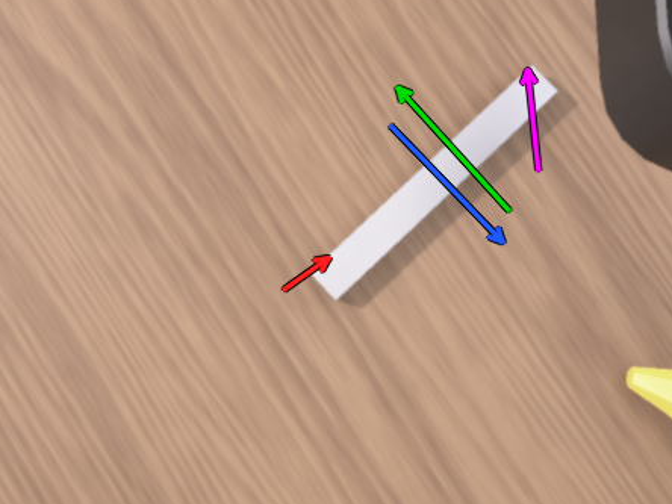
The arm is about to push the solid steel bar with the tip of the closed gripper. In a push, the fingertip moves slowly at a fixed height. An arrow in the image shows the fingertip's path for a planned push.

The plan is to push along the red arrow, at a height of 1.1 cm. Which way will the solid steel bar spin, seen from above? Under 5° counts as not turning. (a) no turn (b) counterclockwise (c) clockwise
a
